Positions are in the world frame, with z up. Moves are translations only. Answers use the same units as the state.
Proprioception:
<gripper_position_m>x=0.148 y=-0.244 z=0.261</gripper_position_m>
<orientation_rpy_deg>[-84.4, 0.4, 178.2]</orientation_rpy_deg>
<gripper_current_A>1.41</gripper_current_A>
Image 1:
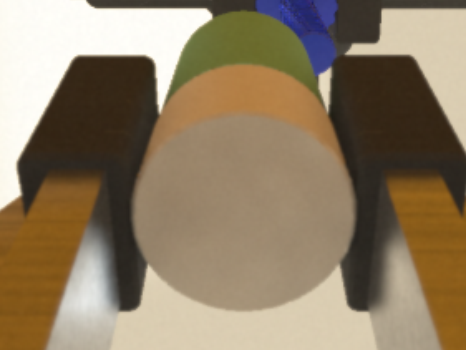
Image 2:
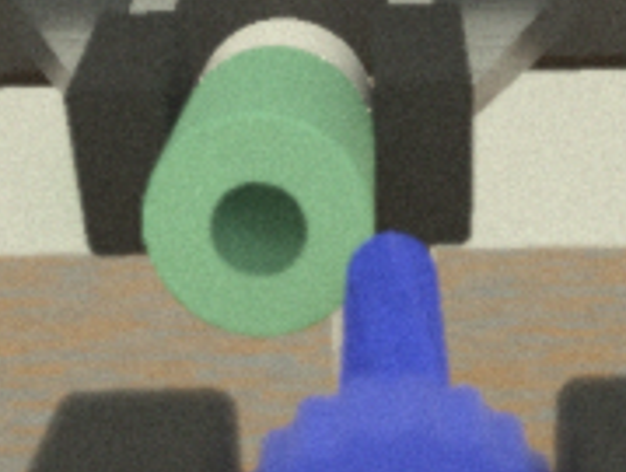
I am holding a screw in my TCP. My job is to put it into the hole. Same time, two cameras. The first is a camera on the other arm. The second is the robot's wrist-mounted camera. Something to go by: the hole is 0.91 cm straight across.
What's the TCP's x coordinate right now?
0.148 m
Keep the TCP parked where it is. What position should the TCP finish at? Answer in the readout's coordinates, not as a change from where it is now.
x=0.148 y=-0.244 z=0.261
